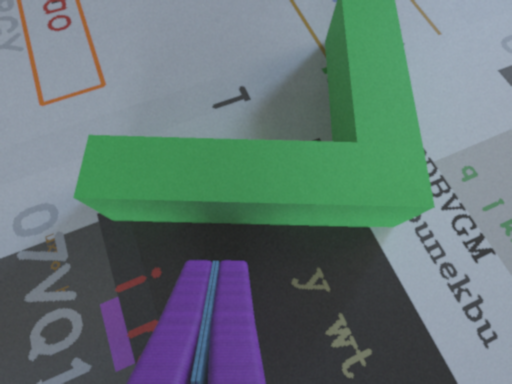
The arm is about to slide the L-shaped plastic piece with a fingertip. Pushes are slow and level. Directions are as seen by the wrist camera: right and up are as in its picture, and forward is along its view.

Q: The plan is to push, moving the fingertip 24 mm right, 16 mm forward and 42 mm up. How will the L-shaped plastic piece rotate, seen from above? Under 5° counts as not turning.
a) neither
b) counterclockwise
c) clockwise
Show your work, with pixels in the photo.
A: The push goes from [217, 291] to [288, 160].
In the photo, it goes mostly up.
The center of mass is at [302, 140].
The push's line passes through the center of mass.
Pushing up, through the center of mass, slides it with almost no turn.
Answer: a

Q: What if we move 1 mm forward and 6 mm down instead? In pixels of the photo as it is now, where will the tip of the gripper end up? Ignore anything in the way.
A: [217, 310]
